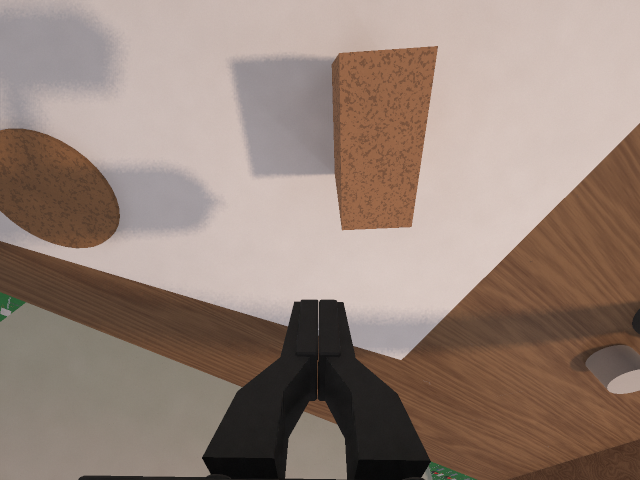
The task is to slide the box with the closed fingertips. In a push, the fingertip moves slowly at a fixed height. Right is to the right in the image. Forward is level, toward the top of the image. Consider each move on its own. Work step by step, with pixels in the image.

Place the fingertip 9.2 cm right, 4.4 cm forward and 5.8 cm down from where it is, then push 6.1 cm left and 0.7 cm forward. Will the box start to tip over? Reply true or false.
Center of mass: [366, 134]
Path: [514, 164] to [387, 148]
The push is 7.7 cm up, and the edge of the base is 1.7 cm past the center of mass.
Tipping takes table friction over about 0.2, and most tables have more.
Answer: true

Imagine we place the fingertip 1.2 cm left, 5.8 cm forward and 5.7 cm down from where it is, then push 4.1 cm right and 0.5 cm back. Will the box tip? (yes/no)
Center of mass: [366, 134]
Path: [293, 132] to [383, 145]
The push is 7.8 cm up, and the edge of the base is 1.8 cm past the center of mass.
Tipping takes table friction over about 0.2, and most tables have more.
Answer: yes
